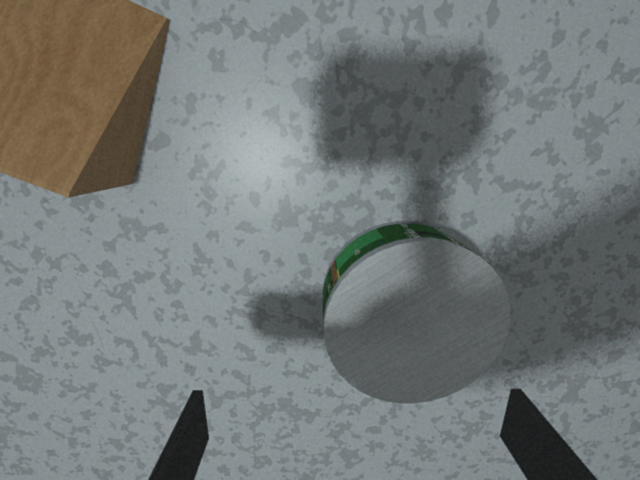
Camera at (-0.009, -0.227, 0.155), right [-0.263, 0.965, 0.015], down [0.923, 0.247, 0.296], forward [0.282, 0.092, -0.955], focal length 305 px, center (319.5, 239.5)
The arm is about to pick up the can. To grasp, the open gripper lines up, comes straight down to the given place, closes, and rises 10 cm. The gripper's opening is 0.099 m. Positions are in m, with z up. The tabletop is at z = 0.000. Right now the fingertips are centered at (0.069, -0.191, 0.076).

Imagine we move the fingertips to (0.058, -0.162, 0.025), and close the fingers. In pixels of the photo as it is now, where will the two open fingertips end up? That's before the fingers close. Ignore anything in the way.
(307, 319) and (508, 319)

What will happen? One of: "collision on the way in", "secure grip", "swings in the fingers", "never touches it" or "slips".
secure grip

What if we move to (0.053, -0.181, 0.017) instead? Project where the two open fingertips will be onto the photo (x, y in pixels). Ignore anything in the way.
(272, 294) and (468, 294)

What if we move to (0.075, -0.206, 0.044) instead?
(195, 353) and (424, 353)

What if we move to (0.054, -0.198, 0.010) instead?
(241, 282) and (430, 282)
